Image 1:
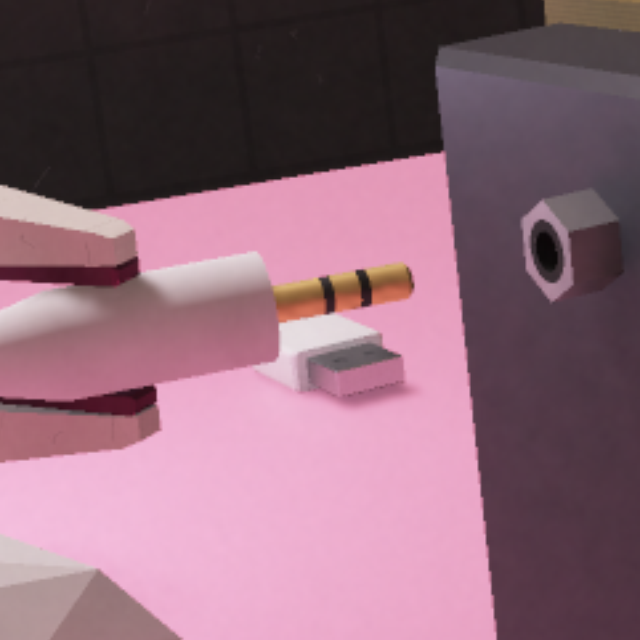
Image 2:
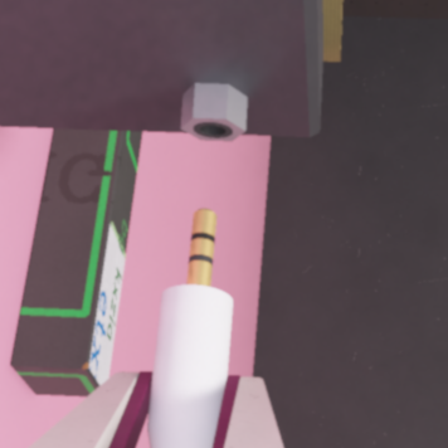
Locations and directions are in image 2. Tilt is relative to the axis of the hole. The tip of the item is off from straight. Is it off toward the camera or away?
away
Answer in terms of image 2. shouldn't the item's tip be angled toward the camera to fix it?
yes
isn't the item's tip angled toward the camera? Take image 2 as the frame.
no
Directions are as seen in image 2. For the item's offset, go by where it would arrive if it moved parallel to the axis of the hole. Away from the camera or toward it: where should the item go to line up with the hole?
Away from it
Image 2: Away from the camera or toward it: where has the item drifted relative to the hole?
Toward it
